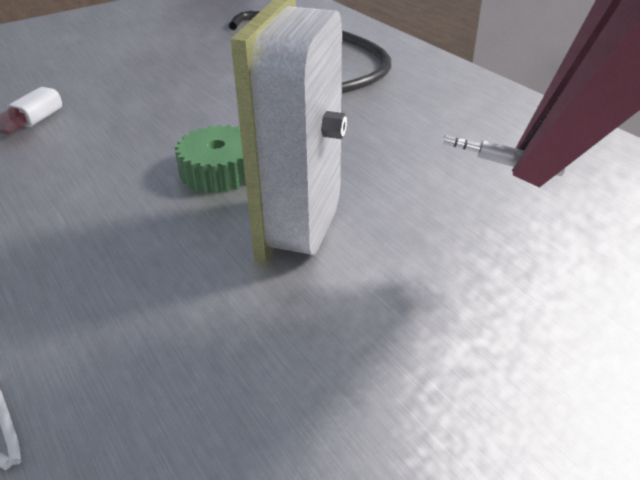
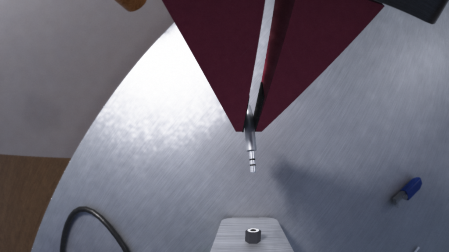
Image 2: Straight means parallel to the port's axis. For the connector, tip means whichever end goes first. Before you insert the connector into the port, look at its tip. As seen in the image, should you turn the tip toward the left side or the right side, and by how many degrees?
The left side, 4.5 degrees
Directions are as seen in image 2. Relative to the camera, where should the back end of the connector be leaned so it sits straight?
Toward the camera
